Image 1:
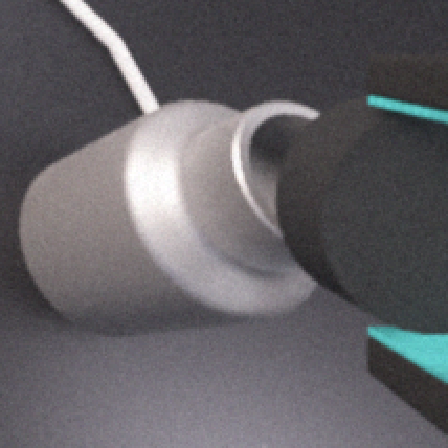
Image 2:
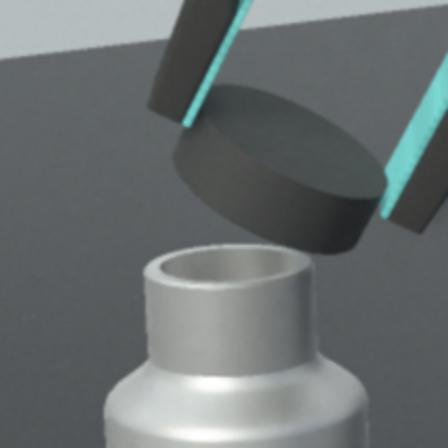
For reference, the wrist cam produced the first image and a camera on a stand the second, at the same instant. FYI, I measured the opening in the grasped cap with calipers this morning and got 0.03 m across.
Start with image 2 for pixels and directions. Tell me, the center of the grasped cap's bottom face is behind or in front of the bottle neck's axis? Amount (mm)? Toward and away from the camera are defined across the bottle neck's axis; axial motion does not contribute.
behind, 0.6 mm
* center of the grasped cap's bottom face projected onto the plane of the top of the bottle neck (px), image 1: (326, 212)
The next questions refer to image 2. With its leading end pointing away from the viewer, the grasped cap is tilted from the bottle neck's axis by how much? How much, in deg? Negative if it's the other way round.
12
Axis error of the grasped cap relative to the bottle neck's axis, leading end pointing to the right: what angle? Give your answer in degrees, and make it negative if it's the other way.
-28
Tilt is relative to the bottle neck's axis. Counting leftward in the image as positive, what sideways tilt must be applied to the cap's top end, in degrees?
28°
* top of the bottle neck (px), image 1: (309, 175)
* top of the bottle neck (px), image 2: (228, 264)
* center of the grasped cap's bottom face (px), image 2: (264, 196)
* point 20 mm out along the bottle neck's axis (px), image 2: (223, 148)
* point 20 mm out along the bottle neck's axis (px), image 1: (402, 146)
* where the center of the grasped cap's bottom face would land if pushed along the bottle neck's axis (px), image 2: (267, 261)
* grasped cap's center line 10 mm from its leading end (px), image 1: (427, 218)
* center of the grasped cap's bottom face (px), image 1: (378, 199)
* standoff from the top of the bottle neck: 11.3 mm
